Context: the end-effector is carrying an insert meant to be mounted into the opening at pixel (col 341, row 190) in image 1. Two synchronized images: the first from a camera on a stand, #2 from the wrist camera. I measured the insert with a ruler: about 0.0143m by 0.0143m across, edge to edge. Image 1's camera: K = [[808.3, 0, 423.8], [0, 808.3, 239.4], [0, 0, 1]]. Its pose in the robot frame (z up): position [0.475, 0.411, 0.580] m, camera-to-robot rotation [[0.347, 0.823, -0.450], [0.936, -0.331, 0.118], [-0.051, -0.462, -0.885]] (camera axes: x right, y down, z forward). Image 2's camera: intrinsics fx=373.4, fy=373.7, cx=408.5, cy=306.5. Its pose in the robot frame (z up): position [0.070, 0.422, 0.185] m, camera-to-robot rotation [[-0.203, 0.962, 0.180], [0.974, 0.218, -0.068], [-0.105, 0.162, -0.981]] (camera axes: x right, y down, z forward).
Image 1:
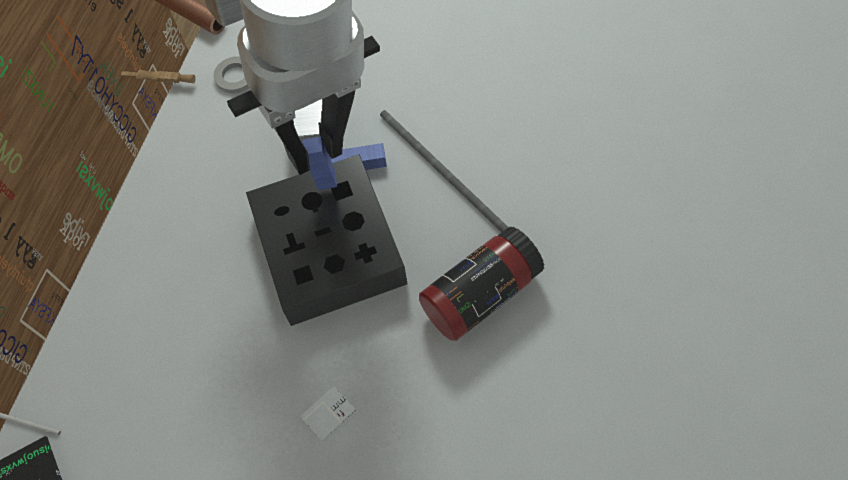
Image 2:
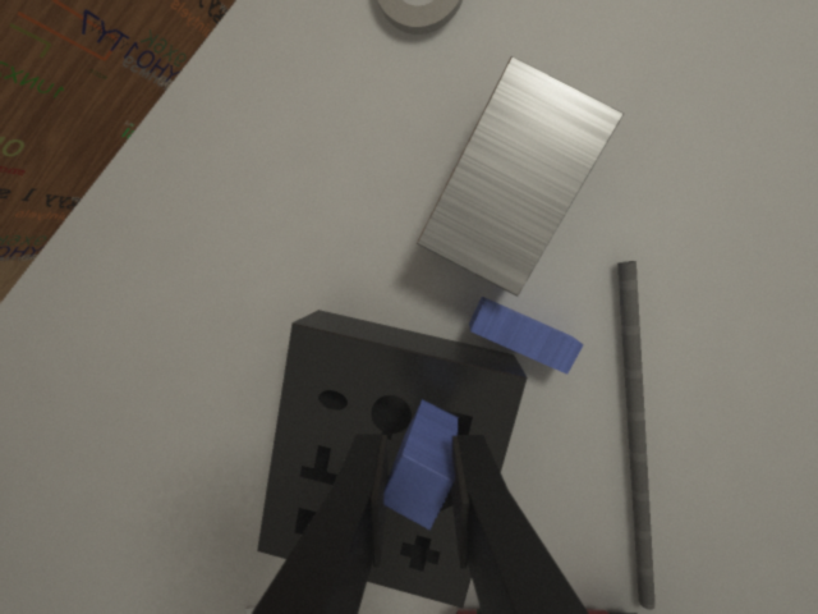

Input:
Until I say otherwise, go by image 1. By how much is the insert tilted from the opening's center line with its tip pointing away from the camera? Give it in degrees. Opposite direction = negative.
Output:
-5
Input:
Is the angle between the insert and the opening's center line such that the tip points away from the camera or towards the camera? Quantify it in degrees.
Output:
5° towards
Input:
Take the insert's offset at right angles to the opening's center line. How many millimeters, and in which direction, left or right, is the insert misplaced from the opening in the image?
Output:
8.7 mm, left
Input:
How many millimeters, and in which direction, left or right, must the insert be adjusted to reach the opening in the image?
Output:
8.7 mm, right
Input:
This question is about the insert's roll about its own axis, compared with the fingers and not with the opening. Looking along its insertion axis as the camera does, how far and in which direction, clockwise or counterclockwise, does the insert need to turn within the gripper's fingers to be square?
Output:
It needs to turn 26° counterclockwise in the fingers.
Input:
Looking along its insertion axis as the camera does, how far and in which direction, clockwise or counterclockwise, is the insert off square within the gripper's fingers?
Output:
It's 26° clockwise off square in the fingers.
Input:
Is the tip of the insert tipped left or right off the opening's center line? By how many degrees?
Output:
4° right
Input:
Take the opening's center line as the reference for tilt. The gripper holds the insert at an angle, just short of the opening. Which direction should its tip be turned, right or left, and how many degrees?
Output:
Left, 4 degrees
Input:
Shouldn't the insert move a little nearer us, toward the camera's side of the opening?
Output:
Yes
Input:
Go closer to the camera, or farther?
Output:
Closer.
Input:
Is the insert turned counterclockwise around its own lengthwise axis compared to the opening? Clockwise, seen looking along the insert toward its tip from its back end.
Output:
no
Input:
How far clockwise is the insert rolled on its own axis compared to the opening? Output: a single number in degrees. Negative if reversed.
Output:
13
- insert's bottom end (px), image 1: (327, 181)
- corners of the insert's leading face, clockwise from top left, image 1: (317, 175), (335, 172), (337, 187), (318, 190)
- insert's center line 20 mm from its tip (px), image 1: (320, 165)
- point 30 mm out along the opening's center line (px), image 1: (336, 169)
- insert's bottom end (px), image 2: (431, 425)
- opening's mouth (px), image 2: (450, 429)
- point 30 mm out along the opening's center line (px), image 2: (451, 474)
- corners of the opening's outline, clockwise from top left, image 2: (436, 407), (473, 416), (464, 450), (428, 441)
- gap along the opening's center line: 11.1 mm
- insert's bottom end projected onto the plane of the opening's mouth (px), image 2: (432, 412)
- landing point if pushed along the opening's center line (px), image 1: (329, 188)
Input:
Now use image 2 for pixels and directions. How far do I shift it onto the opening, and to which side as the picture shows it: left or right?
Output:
7.3 mm to the right
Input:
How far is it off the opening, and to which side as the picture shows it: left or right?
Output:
7.3 mm to the left
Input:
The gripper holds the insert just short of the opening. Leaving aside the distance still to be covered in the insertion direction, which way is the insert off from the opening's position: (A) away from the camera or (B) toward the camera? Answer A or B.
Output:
B
